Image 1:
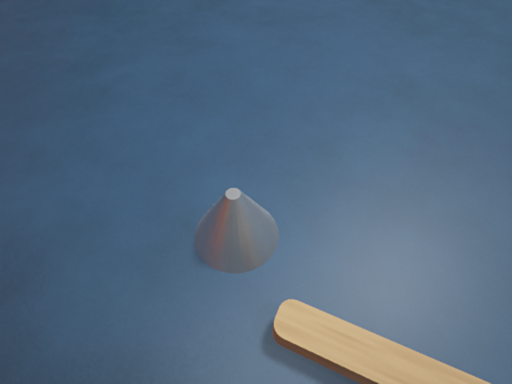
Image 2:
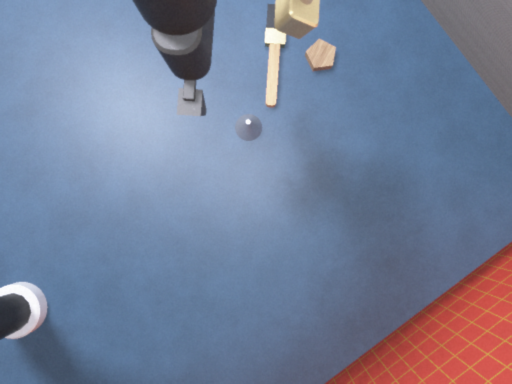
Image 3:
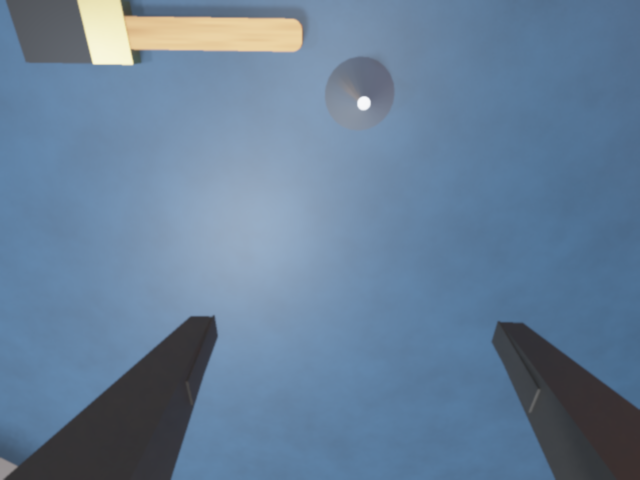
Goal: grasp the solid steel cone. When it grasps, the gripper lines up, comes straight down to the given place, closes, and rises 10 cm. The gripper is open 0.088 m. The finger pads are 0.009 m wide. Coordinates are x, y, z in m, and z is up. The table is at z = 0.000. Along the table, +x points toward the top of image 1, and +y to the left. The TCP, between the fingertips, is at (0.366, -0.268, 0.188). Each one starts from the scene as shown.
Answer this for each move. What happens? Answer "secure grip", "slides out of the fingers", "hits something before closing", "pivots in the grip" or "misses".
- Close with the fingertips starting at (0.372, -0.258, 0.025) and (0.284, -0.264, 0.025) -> misses
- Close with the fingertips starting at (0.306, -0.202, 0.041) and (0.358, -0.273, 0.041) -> misses
